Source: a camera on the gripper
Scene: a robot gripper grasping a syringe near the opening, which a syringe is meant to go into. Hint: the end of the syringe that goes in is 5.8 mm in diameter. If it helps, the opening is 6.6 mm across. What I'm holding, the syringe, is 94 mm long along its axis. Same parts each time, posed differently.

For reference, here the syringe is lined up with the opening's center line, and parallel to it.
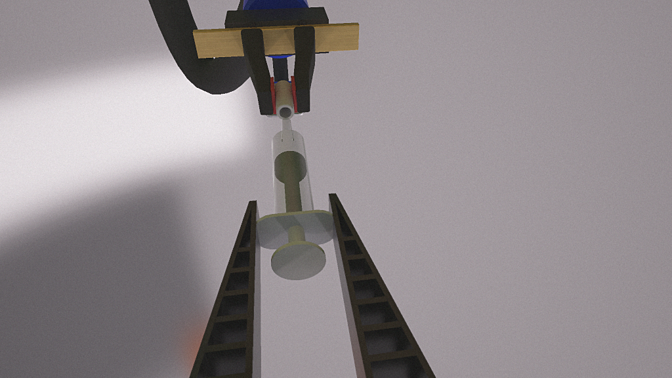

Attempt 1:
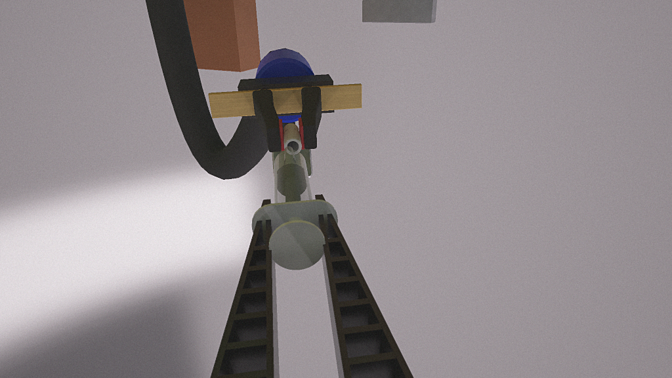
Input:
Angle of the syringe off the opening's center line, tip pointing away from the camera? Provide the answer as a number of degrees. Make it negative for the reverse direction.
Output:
0
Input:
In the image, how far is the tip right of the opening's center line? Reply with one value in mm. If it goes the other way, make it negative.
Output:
-2
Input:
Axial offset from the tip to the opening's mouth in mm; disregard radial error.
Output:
6 mm
